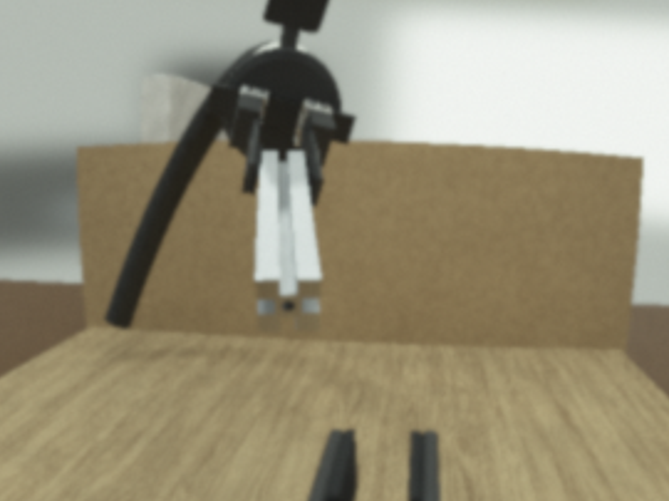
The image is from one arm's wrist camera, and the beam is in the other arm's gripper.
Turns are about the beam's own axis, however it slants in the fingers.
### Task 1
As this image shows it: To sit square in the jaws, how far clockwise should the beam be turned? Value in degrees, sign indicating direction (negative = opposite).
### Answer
12.7
